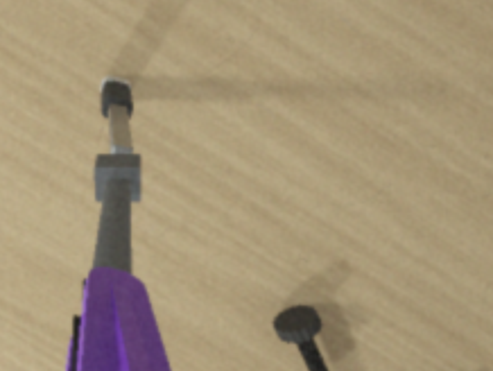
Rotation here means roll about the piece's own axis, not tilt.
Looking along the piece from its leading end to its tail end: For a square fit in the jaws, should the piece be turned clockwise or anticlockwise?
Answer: Anticlockwise
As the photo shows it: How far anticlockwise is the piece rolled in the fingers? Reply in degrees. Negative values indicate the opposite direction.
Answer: 16.1
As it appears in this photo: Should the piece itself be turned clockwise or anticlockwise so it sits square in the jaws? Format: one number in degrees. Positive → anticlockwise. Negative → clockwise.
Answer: -16.1
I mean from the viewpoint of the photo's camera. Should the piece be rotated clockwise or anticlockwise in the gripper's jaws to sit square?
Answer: Clockwise
